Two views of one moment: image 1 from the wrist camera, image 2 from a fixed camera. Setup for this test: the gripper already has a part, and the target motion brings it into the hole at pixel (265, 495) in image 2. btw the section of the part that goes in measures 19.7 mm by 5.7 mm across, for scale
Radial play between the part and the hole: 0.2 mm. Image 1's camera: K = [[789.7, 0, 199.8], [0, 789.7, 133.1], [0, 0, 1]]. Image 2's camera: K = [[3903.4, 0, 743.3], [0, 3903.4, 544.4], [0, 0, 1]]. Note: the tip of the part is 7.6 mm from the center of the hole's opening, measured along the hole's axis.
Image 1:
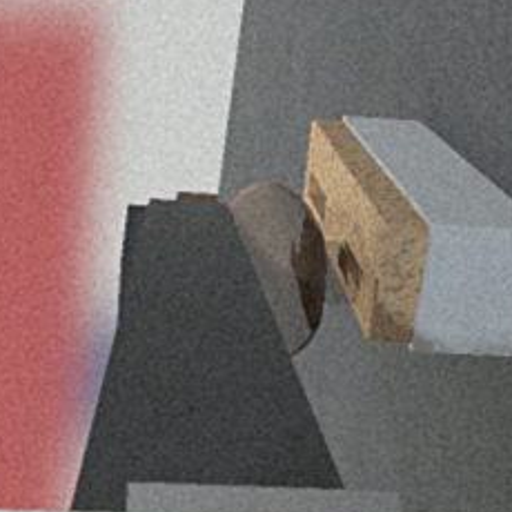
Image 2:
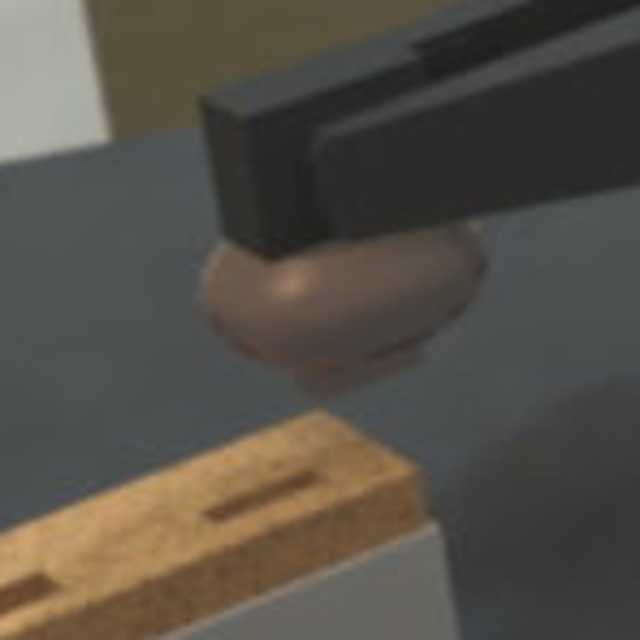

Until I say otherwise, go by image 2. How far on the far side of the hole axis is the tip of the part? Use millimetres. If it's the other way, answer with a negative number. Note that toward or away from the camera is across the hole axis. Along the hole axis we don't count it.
18.7
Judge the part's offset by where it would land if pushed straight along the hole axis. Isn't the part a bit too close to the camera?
No
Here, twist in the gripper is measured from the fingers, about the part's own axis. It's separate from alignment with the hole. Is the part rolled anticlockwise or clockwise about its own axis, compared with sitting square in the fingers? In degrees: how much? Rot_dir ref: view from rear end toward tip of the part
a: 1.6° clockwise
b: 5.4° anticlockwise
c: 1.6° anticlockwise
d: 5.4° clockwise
b
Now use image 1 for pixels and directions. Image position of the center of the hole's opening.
[351, 264]
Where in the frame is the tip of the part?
[347, 271]
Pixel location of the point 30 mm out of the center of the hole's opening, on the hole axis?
[234, 258]
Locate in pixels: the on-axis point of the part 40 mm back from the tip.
[167, 261]
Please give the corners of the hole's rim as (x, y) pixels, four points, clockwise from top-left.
[344, 237], [362, 270], [359, 293], [342, 258]
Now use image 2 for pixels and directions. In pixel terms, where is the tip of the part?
[361, 378]
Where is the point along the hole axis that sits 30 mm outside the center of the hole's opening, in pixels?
[231, 313]
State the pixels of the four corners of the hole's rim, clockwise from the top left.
[197, 512], [312, 465], [333, 478], [216, 525]
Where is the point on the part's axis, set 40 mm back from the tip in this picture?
[320, 136]
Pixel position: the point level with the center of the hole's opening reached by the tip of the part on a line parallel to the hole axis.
[369, 422]
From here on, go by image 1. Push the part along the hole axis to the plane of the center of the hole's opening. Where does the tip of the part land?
[381, 273]
